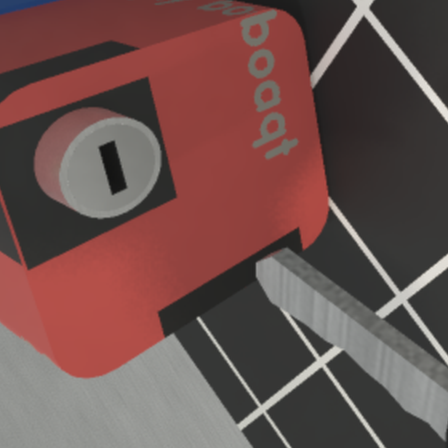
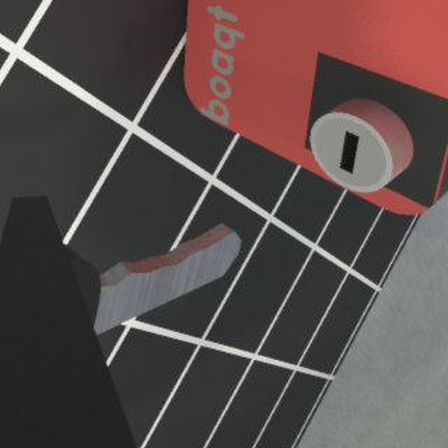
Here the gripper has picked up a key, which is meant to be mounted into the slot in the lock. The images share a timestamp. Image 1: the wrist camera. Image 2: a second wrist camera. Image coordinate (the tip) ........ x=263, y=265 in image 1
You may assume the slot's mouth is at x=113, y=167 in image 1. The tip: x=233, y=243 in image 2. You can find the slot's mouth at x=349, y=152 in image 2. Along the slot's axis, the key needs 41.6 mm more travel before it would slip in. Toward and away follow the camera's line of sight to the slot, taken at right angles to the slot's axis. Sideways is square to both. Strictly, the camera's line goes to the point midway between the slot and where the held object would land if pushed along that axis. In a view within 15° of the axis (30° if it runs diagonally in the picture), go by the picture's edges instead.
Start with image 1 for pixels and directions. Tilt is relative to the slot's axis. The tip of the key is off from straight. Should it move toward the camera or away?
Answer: away
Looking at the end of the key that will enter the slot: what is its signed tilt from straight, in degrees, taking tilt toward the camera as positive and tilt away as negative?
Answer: 11°
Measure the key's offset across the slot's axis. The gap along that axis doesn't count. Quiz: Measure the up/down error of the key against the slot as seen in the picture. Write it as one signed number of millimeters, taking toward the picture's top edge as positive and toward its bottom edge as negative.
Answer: -4 mm
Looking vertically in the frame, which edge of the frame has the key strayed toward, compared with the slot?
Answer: The bottom edge
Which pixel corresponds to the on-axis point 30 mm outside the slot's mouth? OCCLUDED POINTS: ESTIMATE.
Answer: x=224, y=217
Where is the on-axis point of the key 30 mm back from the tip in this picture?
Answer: x=431, y=395
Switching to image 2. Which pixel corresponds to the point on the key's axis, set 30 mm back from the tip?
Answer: x=108, y=296
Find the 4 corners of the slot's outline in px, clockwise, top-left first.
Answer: x=345, y=130, x=359, y=136, x=352, y=174, x=339, y=167
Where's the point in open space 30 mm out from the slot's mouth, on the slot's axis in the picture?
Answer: x=260, y=216
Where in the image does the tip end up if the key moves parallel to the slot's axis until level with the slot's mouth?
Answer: x=363, y=148
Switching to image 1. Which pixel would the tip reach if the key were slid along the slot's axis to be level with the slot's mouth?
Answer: x=101, y=187
